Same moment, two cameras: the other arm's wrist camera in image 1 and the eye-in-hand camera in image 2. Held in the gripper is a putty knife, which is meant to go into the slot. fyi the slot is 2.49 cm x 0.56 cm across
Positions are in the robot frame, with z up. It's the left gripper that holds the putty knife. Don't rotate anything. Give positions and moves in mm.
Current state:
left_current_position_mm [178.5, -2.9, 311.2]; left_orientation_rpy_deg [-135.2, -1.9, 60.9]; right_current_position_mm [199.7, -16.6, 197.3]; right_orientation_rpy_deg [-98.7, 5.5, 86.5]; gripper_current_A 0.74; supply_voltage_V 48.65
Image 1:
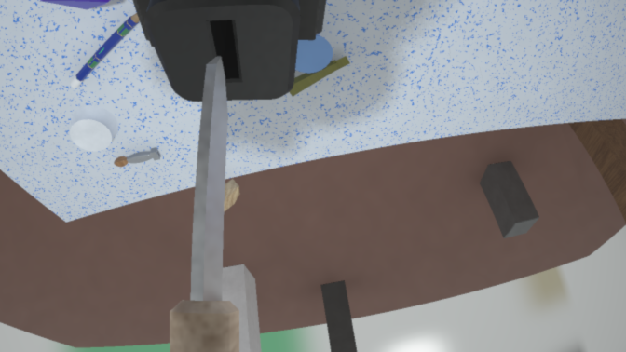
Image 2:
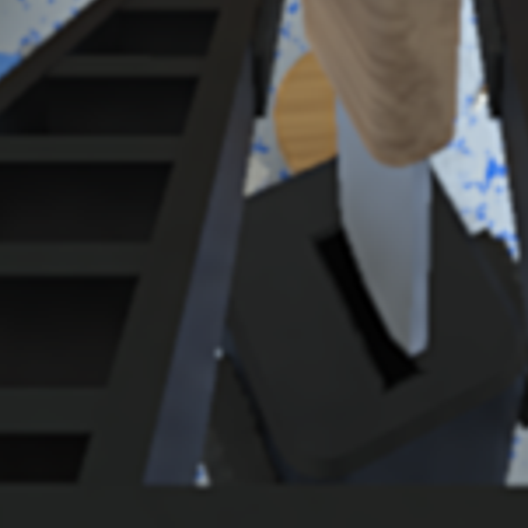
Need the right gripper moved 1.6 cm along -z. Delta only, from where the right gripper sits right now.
[0.0, 0.0, -16.0]
